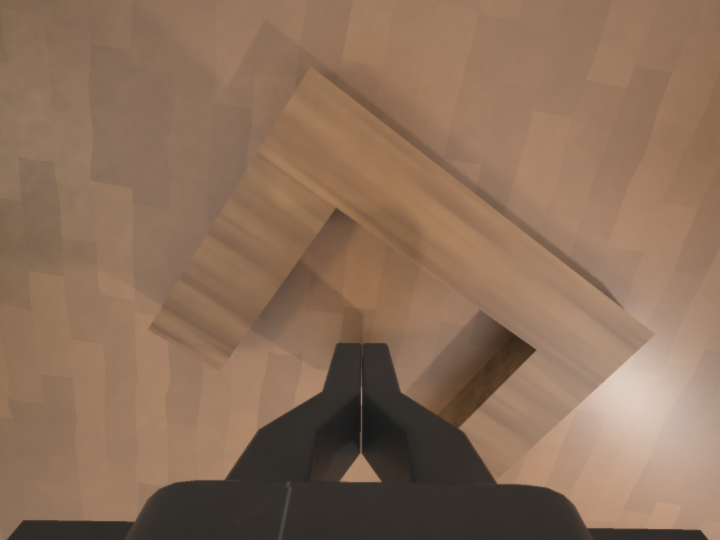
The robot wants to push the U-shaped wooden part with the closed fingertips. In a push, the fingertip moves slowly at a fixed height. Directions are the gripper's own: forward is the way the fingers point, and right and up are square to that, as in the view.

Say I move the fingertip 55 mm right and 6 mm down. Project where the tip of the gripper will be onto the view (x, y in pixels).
(547, 391)

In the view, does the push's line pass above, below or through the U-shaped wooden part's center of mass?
Below it

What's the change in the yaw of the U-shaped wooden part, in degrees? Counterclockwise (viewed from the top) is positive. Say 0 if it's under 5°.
17
